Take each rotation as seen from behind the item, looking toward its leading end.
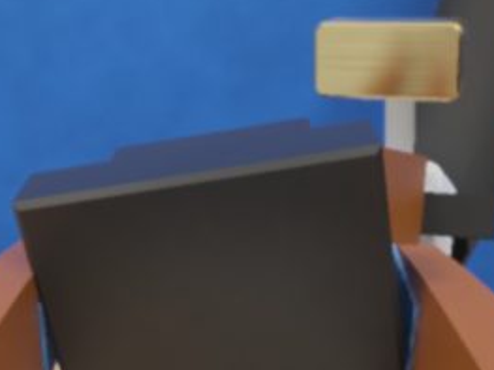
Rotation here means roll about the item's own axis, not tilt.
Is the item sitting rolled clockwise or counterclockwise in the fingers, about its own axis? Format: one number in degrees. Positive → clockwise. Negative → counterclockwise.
-11
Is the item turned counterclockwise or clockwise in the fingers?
Counterclockwise
